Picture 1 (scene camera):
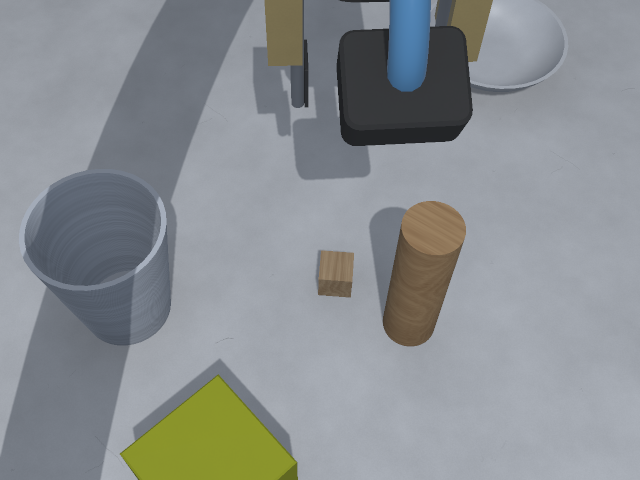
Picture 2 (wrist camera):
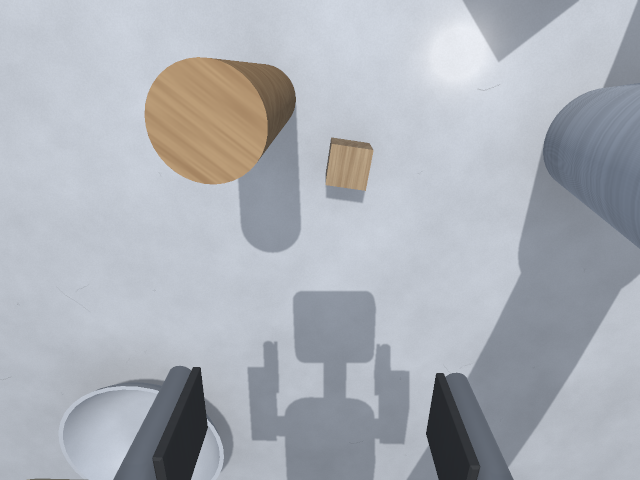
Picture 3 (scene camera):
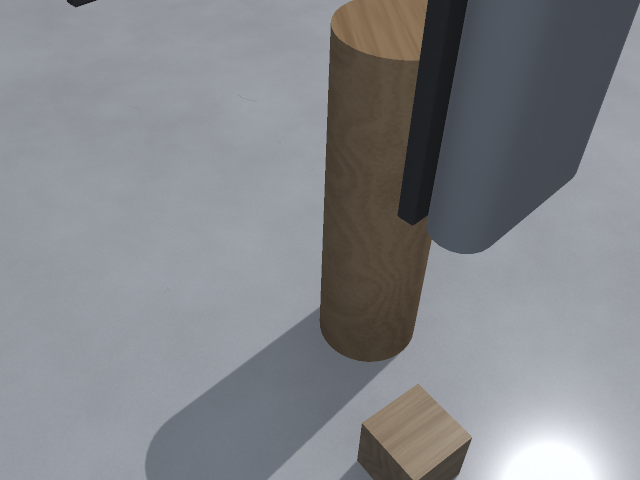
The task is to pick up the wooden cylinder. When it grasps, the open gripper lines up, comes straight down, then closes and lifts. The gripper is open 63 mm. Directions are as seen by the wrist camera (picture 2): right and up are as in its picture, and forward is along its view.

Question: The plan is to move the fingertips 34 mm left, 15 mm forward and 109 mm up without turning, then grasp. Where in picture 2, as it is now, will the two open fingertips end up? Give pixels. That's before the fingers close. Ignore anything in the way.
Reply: (113, 35) and (311, 39)

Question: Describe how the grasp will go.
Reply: It slips out as the fingers close.

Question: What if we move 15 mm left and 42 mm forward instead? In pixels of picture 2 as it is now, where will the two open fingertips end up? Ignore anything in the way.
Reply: (197, 355) and (361, 359)

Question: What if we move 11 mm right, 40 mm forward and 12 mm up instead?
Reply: (263, 325) and (429, 329)

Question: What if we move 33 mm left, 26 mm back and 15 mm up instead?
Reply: (14, 376) and (308, 383)

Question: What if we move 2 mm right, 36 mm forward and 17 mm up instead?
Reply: (238, 313) and (408, 317)

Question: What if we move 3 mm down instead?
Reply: (204, 407) and (430, 413)

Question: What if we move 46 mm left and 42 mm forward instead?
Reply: (116, 354) and (279, 359)

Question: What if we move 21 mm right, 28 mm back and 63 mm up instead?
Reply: (265, 149) and (567, 156)
